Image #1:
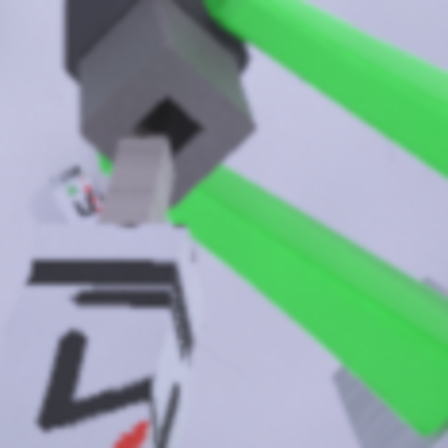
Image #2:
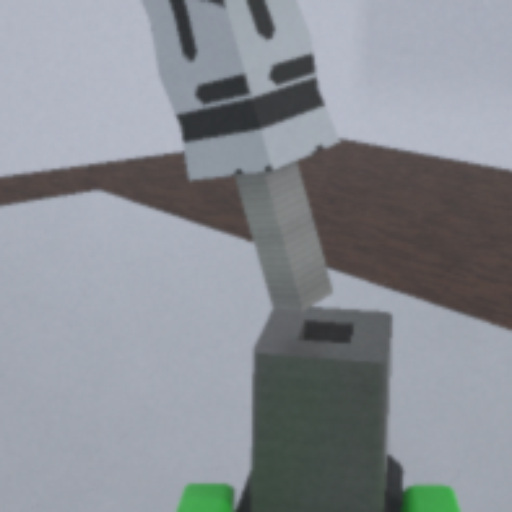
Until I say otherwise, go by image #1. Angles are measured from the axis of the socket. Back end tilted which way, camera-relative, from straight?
Away from the camera.

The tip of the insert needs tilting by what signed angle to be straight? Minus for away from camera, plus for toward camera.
-11°

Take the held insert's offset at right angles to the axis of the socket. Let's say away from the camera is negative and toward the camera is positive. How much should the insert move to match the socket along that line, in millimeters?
+1 mm

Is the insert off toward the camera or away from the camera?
away from the camera

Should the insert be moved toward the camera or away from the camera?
toward the camera

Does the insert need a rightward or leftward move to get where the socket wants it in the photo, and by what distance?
Rightward, 2 mm

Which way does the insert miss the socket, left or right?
left

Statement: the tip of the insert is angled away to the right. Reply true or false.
true

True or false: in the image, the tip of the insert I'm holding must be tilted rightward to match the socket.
False
